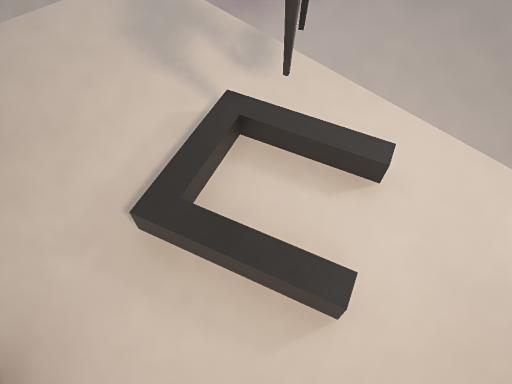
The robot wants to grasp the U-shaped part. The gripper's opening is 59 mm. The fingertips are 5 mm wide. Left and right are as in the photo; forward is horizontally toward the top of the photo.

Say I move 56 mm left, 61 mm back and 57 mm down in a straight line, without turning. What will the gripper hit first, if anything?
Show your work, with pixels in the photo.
Path of the gripper's tip: (294, 49) to (223, 155)
Height above the table: 93 mm to 36 mm
Nothing is in the way.
Answer: Nothing
